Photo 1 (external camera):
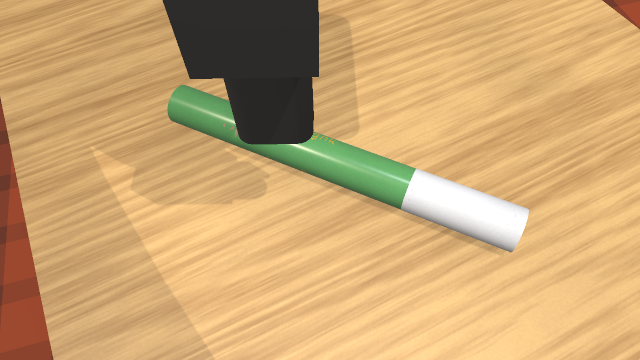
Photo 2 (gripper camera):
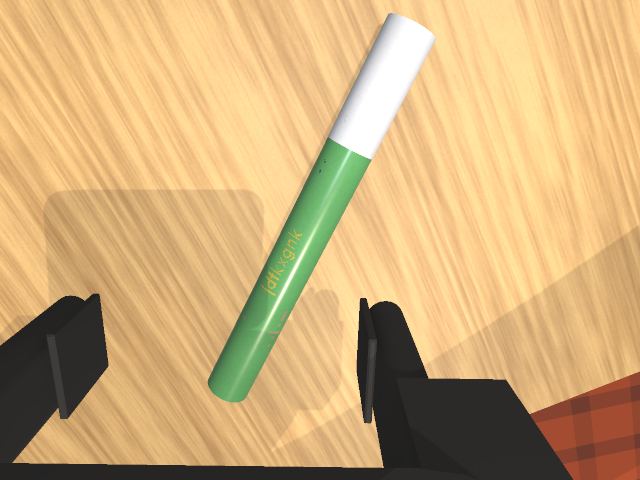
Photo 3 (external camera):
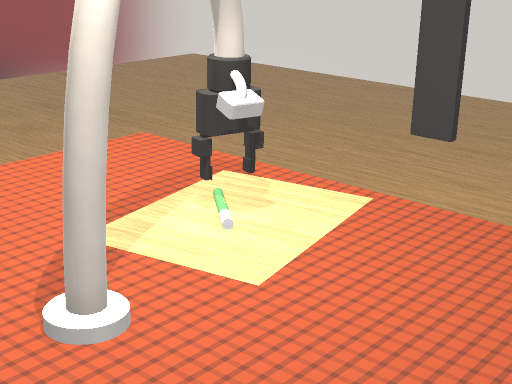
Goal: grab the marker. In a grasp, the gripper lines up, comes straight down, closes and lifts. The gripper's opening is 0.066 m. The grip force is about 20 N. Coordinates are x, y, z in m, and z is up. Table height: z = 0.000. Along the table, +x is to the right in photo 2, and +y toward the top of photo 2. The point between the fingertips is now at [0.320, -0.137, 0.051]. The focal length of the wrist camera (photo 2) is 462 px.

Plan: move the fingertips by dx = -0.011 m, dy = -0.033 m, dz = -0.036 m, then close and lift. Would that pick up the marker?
No.

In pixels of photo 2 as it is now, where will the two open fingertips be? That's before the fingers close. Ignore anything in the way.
[131, 364] and [316, 367]

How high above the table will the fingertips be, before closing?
0.015 m
